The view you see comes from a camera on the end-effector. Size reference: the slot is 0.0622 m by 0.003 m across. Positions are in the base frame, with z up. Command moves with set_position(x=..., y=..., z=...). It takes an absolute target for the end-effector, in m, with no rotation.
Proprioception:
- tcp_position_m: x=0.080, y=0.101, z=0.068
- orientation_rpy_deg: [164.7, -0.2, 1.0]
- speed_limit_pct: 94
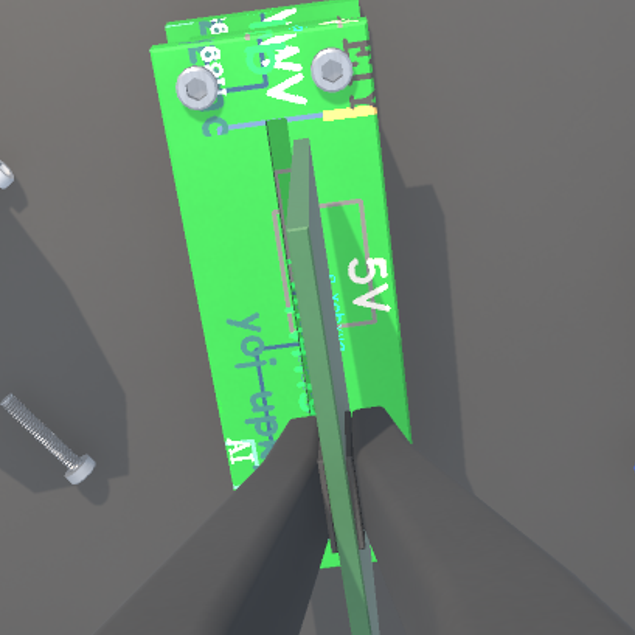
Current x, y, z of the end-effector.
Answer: x=0.080, y=0.101, z=0.068
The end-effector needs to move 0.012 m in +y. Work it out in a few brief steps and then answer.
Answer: Now at x=0.080, y=0.101, z=0.068
Move by x=0.000, y=0.012, z=0.000
x: 0.080 + 0.000 = 0.080
y: 0.101 + 0.012 = 0.113
z: 0.068 + 0.000 = 0.068
So: set_position(x=0.080, y=0.113, z=0.068)
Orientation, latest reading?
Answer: [164.7, -0.2, 1.0]
